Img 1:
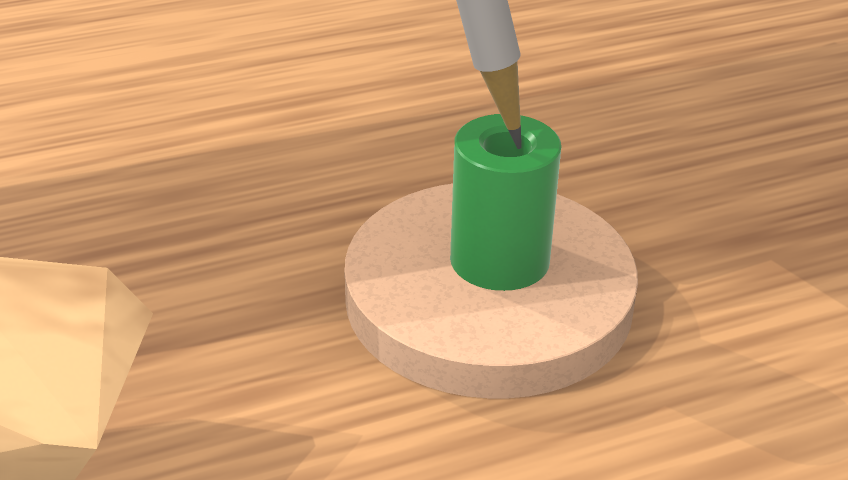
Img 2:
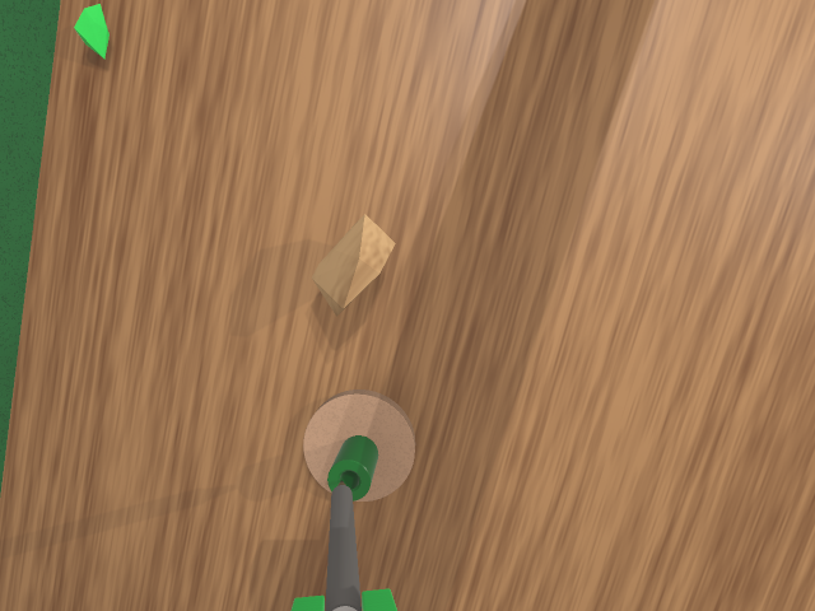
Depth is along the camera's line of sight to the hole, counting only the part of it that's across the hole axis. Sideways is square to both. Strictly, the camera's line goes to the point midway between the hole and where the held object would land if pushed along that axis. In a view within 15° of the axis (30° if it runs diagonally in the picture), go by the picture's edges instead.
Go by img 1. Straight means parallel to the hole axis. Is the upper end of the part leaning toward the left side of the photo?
Yes

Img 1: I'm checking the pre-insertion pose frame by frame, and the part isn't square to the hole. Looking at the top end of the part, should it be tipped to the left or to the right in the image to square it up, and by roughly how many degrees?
To the right, about 16°

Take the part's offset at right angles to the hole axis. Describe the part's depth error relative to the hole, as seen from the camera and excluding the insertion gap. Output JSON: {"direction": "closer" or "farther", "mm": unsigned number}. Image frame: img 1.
{"direction": "closer", "mm": 2.7}

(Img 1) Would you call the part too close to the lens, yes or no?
Yes

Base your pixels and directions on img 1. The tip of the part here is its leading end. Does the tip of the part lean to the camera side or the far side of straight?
It leans to the camera side, by 2°.

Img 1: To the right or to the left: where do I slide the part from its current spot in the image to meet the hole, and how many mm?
To the left, 2.4 mm
